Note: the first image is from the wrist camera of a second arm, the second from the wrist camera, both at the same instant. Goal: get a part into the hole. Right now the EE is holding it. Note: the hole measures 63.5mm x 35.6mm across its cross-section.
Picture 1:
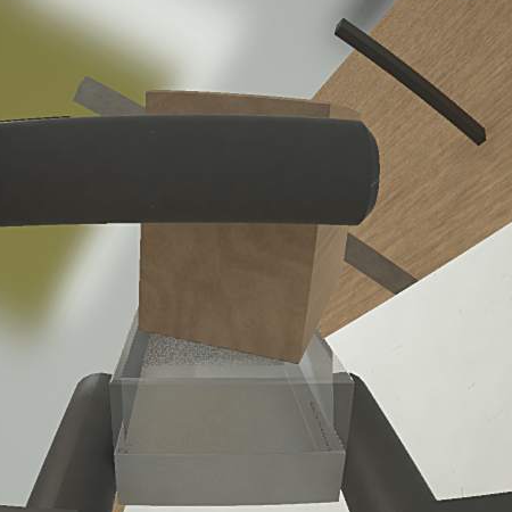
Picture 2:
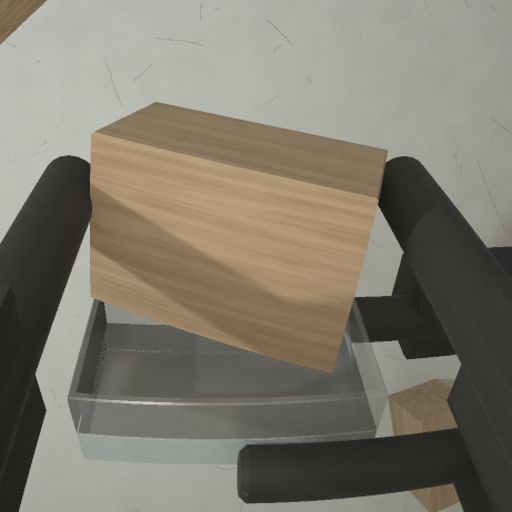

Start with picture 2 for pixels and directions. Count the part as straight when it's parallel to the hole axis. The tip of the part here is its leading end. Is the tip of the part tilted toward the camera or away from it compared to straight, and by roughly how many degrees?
Toward the camera, 3°
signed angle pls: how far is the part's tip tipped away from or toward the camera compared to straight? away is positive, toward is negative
-3°
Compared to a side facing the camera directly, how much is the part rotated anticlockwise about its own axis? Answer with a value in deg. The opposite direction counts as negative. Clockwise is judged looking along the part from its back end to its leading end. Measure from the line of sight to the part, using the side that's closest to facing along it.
-15
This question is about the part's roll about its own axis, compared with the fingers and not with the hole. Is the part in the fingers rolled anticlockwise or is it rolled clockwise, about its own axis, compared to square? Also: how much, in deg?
21° clockwise
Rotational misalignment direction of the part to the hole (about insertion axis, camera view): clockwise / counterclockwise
clockwise
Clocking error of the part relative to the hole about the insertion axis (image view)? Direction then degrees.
CW 21 deg
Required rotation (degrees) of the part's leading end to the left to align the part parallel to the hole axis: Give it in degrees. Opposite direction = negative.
-5
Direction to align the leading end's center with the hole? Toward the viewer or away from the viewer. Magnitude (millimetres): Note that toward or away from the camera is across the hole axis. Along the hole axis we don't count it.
7.6 mm toward
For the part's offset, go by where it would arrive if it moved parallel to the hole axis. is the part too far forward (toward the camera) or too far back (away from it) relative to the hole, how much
too far back, 7.6 mm
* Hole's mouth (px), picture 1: (223, 319)
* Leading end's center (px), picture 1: (259, 297)
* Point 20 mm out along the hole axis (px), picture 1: (224, 225)
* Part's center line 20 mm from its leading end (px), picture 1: (268, 203)
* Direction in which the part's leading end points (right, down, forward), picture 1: [-0.06, 0.92, 0.38]
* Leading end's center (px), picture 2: (225, 303)
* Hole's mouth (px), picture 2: (226, 340)
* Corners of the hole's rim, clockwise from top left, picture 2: (102, 289), (346, 288), (379, 389), (75, 392)
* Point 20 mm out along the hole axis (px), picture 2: (228, 272)
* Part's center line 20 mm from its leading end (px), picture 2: (235, 231)
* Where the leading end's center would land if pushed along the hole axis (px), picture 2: (225, 318)
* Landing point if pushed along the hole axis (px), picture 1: (258, 319)
